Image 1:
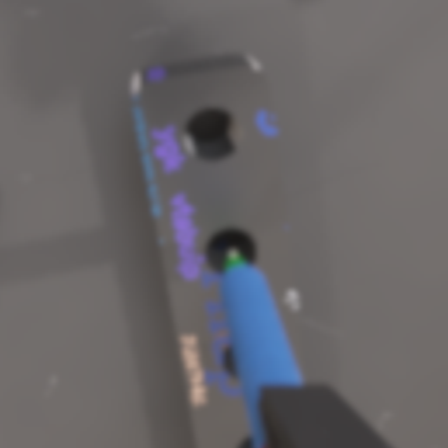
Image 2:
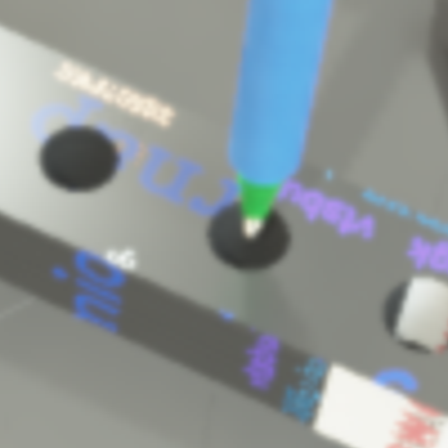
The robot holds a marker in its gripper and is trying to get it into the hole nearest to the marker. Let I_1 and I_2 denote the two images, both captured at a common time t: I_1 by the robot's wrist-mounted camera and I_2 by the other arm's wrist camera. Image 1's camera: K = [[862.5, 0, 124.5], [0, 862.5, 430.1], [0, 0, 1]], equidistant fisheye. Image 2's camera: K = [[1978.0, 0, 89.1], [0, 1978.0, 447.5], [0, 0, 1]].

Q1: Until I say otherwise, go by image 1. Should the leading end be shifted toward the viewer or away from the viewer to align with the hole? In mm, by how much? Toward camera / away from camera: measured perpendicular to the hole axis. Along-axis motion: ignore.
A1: away, 0.3 mm
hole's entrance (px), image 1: (231, 252)
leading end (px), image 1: (231, 253)
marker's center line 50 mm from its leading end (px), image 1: (257, 337)
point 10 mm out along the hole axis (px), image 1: (235, 266)
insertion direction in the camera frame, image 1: [0.00, -0.54, 0.84]
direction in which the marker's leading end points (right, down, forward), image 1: [0.00, -0.54, 0.84]
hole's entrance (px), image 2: (248, 235)
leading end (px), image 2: (250, 232)
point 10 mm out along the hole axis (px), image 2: (254, 203)
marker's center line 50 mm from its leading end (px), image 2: (281, 50)
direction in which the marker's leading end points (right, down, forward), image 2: [-0.02, 0.45, 0.89]
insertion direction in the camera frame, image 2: [-0.02, 0.45, 0.89]
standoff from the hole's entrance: 1.4 mm
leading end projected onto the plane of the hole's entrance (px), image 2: (250, 236)
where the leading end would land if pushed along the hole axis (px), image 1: (231, 251)
